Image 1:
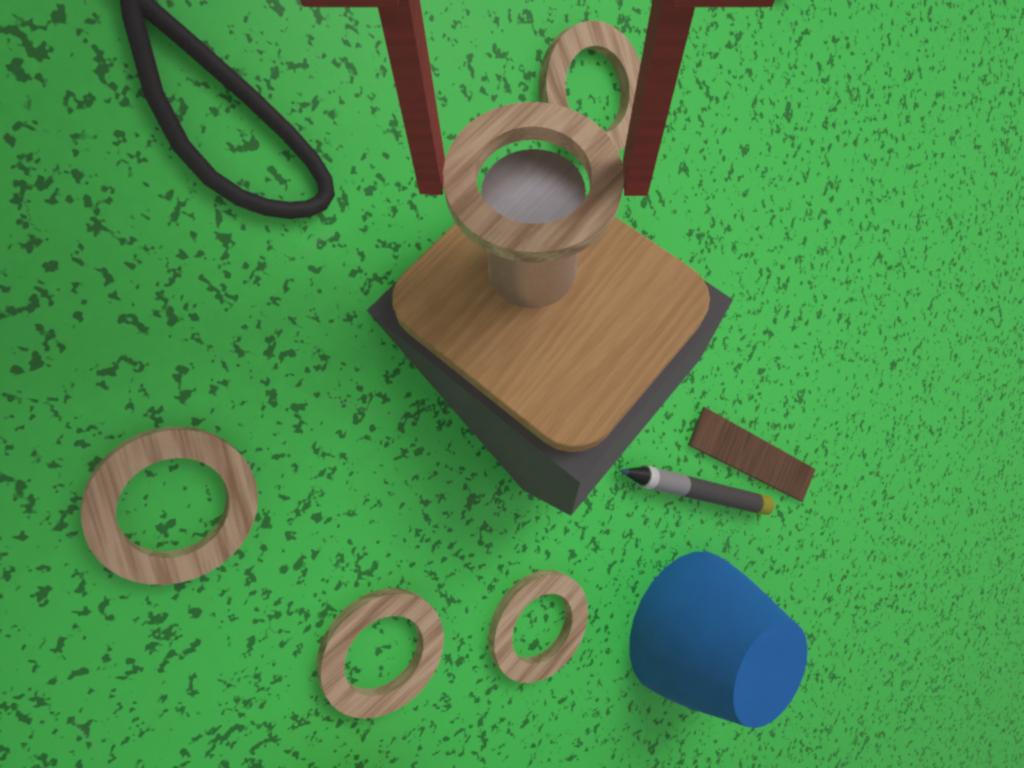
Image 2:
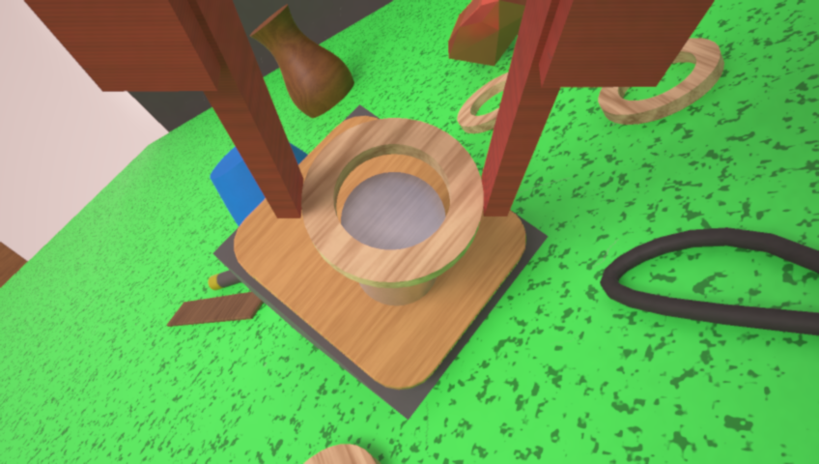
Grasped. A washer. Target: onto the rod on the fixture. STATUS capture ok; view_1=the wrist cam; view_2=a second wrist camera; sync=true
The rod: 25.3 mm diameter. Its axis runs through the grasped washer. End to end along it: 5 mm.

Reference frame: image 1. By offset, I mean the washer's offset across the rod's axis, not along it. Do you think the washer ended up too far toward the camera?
Yes
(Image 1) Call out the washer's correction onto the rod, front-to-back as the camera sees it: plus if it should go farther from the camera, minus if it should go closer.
+2 mm
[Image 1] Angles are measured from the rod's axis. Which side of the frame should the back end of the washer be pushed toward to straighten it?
Left
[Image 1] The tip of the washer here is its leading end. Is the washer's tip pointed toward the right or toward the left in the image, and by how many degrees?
Toward the left, 2°
